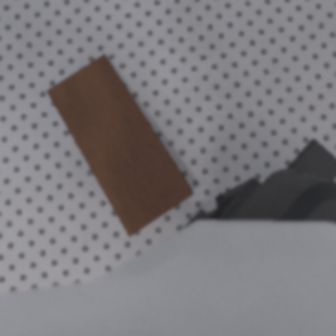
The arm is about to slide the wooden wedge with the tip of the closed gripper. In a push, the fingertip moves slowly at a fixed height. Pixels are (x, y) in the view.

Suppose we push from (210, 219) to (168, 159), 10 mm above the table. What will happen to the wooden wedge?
It slides, and turns counterclockwise by about 20° (seen from above).
